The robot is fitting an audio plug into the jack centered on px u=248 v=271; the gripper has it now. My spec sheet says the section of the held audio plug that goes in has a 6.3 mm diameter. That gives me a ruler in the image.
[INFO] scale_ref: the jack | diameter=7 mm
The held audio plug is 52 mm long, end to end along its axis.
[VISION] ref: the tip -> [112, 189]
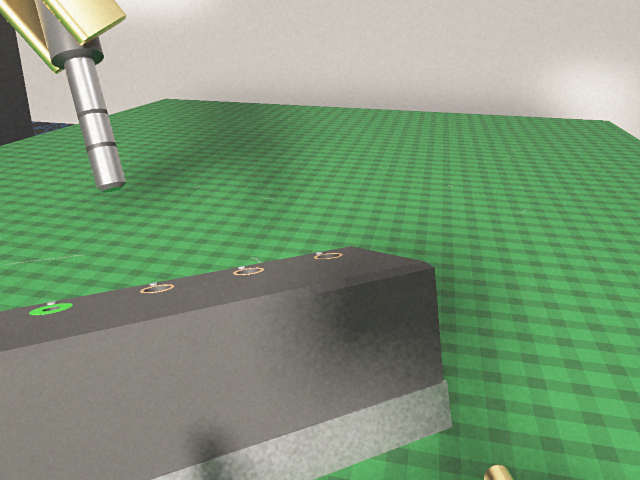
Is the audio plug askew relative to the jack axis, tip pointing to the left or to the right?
right

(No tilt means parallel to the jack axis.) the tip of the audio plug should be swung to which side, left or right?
left

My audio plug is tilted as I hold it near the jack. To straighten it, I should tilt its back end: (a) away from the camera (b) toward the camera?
b

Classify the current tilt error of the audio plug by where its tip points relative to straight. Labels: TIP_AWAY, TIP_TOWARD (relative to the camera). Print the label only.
TIP_TOWARD

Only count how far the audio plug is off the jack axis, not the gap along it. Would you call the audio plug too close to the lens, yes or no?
Yes

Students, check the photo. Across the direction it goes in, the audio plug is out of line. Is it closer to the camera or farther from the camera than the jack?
Closer

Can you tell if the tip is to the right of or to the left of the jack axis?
left

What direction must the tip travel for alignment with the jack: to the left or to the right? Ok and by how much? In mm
right, 30 mm

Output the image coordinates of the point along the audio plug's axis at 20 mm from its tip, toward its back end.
[89, 102]

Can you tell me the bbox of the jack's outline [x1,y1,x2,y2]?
[236, 268, 261, 274]

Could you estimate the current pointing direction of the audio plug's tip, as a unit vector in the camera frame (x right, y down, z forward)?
[0.26, 0.96, -0.03]

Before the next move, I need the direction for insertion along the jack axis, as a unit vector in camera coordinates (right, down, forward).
[0.10, 0.99, 0.13]

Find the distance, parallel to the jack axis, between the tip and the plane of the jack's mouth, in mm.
27 mm

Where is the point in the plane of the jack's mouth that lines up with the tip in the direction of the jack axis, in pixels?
[131, 308]
